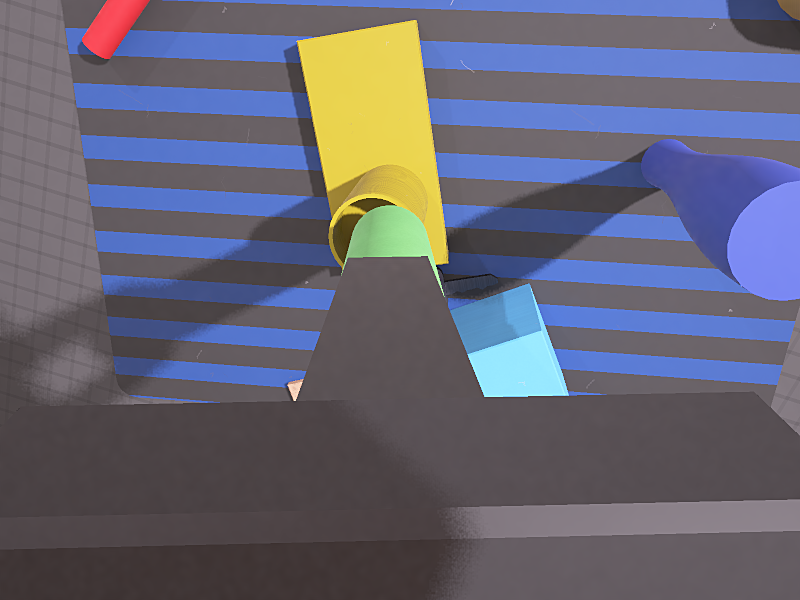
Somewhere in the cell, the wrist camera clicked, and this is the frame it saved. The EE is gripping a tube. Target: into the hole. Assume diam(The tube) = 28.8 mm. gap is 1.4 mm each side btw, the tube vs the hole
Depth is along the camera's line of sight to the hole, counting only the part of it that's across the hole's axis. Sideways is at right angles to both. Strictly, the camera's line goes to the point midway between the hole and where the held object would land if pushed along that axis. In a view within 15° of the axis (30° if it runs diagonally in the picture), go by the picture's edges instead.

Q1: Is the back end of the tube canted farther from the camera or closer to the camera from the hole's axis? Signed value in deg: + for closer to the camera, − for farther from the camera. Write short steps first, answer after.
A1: Tip at (389,243)
10 mm back along its center line: (389,249)
If it were straight, that would be at (386,251)
The difference has a component of 3.0 px closer to the camera
At about 2.64 px/mm, that's 3.0 / 2.64 = 1.1 mm
Its back end leans asin(1.1 / 10) = 6° that way, so its tip points farther from the camera
So: 6
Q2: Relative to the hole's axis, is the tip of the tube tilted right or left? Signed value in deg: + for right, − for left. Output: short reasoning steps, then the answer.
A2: Tip at (389,243)
10 mm back along its center line: (389,249)
If it were straight, that would be at (386,251)
The difference has a component of 2.0 px right
At about 2.79 px/mm, that's 2.0 / 2.79 = 0.7 mm
Its back end leans asin(0.7 / 10) = 4° that way, so its tip points left
So: -4
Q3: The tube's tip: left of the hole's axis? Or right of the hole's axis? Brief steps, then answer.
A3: Tip at (389,243), hole at (373,238)
Gap along the axis ≈ 3.9 mm
Pushed straight in, it lands at (390,240)
Its miss has a component of 16.6 px right
Scale that way ≈ 2.64 px/mm
Offset = 16.6 / 2.64 = 6.3 mm
So: Right
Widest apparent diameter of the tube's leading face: 77 px
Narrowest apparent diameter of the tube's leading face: 75 px
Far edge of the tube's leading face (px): (375,278)
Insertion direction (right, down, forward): [0.10, -0.37, 0.93]
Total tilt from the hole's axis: 8°
